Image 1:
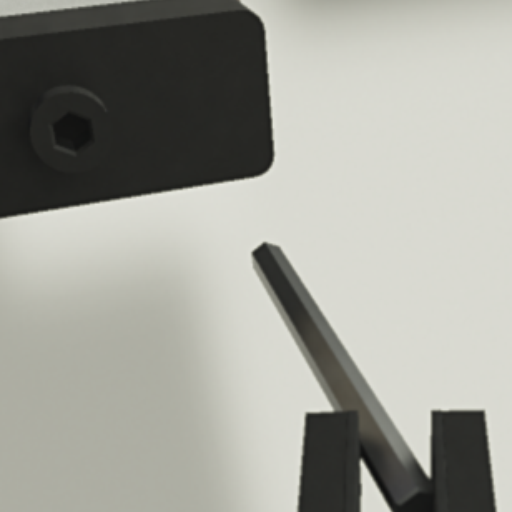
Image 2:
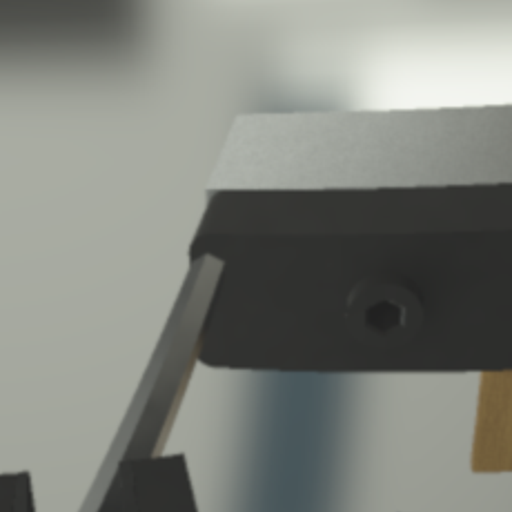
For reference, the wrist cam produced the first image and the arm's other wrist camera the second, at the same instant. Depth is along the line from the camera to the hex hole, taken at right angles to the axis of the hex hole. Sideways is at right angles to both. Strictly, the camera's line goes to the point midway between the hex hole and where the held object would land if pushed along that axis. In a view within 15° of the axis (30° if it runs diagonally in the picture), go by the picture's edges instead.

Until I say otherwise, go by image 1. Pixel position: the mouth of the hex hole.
(72, 133)

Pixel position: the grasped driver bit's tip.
(265, 256)

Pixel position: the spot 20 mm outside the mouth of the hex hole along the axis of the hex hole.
(85, 171)

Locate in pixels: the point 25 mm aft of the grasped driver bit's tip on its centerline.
(307, 324)

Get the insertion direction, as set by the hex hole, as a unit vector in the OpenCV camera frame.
[-0.29, -0.49, 0.82]

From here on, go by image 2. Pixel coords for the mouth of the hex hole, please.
(384, 317)

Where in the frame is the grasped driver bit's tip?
(208, 269)

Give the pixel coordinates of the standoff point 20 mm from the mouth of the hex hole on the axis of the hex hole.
(381, 387)

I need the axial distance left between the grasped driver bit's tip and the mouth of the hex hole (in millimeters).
17.8 mm

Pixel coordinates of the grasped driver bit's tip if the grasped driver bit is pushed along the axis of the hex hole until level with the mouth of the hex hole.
(228, 216)

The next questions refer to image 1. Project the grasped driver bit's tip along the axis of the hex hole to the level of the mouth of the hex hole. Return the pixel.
(240, 218)

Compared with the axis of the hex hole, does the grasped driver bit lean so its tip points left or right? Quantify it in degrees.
Right, 1°

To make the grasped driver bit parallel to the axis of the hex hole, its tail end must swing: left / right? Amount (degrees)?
Right, 1°

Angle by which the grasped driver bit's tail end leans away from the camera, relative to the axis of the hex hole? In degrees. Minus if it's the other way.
+1

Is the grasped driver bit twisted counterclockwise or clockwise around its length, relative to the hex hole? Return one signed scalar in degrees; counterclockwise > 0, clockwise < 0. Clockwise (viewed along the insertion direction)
+2

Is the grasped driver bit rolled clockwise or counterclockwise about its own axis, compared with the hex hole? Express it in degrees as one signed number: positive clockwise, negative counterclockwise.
-2

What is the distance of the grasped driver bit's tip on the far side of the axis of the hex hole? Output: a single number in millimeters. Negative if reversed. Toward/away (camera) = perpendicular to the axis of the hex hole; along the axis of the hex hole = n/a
+28.1

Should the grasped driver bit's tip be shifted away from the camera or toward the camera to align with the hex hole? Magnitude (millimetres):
Toward, 28.1 mm

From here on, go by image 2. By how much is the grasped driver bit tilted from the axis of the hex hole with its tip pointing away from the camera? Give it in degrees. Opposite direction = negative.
+1

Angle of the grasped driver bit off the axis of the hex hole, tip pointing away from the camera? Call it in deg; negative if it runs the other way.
+1
